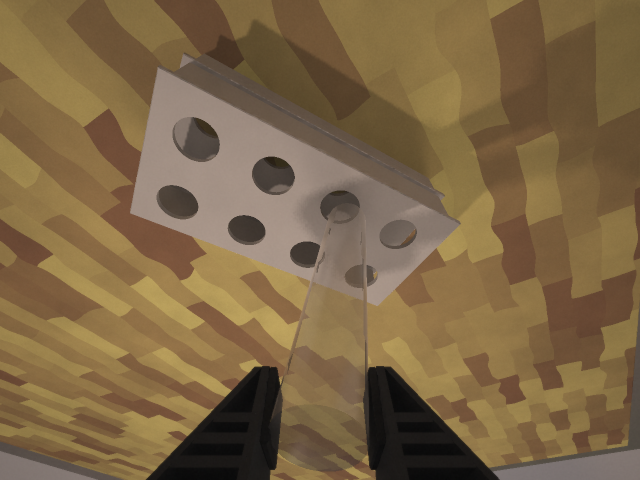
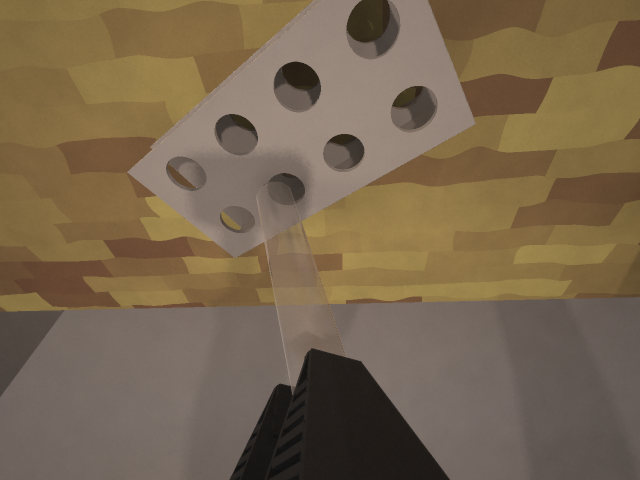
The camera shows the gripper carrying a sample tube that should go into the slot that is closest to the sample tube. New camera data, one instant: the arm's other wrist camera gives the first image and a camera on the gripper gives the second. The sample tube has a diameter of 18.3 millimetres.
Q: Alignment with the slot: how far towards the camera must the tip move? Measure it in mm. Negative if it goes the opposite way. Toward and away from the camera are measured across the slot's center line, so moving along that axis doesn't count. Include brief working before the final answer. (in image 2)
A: Image 2: tip at [274, 195], slot at [286, 189]
Image 1: tip at [347, 220], slot at [340, 207]
Let g be the gap along the axis, d the offset away from image 2's camera, and s the offset to the right in image 2
s ≈ -5.3 mm
In image 2 it looks 4.2 mm out along the axis: 0.56 g + 0.83 d + 0.02 s = 4.2
In image 1 it looks 3.0 mm across the axis (right is positive): 1.0 d - 0.09 s = 3.0
Solving: g = 3.9 mm, d = 2.5 mm
Answer: 2.5

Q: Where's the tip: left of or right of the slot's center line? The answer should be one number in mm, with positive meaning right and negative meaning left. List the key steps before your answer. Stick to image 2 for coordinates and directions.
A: Tip at [274, 195], slot at [286, 189]
Gap along the axis ≈ 4.0 mm
Pushed straight in, it lands at [275, 191]
Its miss has a component of 10.3 px left
Scale that way ≈ 1.96 px/mm
Offset = 10.3 / 1.96 = 5.3 mm
Answer: -5.3
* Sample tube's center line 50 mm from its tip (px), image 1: [340, 270]
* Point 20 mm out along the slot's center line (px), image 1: [341, 232]
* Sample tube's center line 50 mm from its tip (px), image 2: [292, 265]
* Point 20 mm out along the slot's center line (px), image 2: [281, 213]
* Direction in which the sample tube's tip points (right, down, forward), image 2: [-0.25, -0.66, 0.71]
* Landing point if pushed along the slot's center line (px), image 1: [346, 215]
